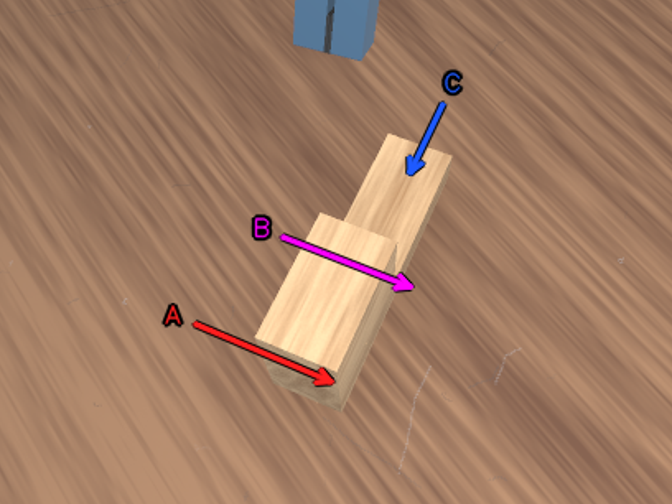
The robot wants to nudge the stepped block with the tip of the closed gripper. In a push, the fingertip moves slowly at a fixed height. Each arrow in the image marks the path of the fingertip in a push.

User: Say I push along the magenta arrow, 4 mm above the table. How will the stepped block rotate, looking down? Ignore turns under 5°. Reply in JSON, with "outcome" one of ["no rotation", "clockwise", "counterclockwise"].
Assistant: {"outcome": "clockwise"}
